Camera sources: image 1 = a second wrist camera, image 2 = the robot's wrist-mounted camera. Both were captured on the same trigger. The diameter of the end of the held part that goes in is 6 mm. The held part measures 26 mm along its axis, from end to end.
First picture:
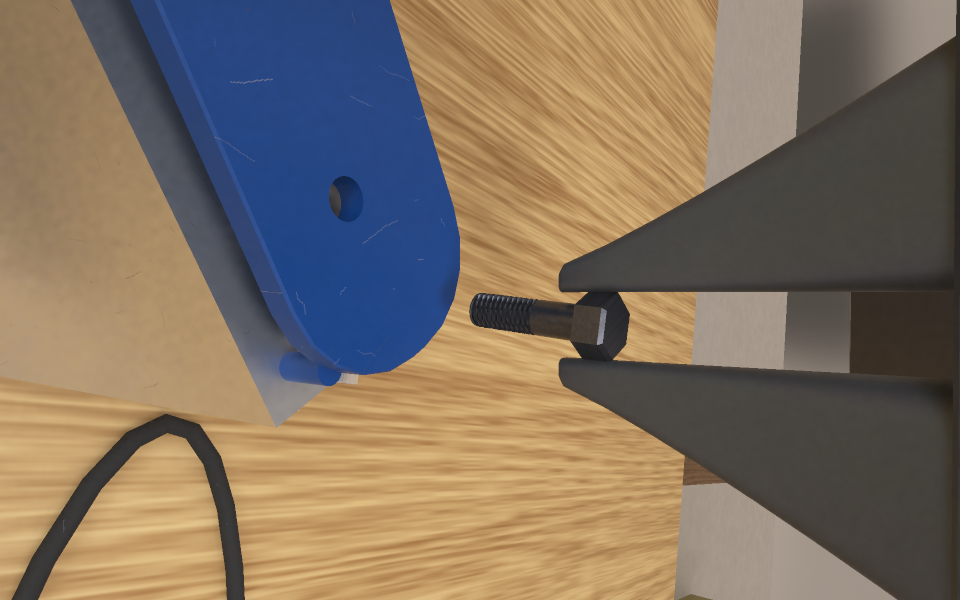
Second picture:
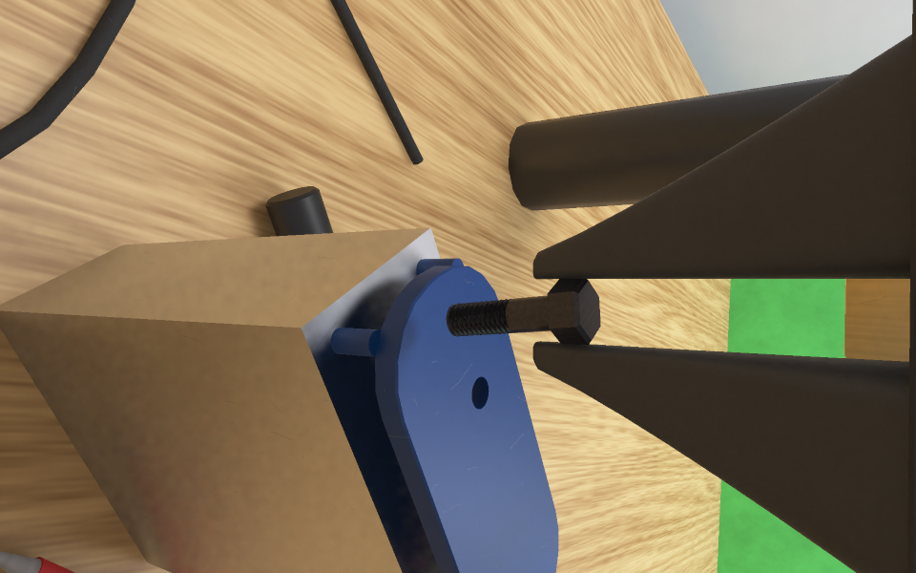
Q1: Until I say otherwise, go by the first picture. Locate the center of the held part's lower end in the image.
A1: (478, 309)
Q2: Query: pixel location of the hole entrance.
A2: (346, 199)
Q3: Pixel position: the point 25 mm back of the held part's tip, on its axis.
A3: (613, 327)
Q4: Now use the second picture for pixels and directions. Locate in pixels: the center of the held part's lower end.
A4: (455, 320)
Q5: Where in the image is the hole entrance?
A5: (480, 392)
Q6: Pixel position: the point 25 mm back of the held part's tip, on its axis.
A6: (586, 310)
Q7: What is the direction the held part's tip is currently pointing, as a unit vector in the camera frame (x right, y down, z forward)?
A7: [-0.83, 0.09, 0.55]
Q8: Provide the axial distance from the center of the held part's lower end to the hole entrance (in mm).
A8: 8.5 mm
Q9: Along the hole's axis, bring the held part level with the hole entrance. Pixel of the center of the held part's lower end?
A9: (417, 318)
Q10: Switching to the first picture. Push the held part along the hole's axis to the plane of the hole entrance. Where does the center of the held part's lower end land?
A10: (440, 308)
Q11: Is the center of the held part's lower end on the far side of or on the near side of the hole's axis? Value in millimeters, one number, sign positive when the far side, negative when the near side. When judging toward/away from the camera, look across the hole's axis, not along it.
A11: 20.9
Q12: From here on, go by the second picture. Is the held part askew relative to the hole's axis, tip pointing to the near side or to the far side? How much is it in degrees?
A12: Far side, 1°
